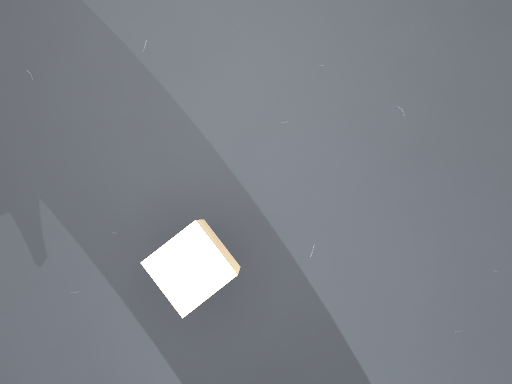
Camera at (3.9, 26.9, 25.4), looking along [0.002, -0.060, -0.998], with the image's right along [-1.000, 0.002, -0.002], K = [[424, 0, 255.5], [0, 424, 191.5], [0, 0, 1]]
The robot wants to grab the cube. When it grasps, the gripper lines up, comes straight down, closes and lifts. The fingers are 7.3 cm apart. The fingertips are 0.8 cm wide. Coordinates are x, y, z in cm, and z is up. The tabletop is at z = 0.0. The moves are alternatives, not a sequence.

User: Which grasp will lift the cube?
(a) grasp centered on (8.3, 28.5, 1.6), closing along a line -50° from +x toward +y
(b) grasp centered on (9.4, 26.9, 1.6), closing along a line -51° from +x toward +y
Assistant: (a)

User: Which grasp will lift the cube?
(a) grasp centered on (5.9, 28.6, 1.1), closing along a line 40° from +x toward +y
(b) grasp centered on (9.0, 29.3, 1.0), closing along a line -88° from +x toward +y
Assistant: (a)

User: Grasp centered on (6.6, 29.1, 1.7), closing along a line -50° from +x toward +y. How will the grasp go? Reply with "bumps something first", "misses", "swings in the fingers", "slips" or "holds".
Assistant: holds

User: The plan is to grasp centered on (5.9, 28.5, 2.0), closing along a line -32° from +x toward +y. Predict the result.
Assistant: It slips out as the fingers close.

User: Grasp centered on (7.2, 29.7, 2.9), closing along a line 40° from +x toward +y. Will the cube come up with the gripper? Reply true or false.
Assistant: true

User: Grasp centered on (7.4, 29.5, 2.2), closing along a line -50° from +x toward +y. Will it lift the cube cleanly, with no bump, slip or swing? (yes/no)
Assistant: yes
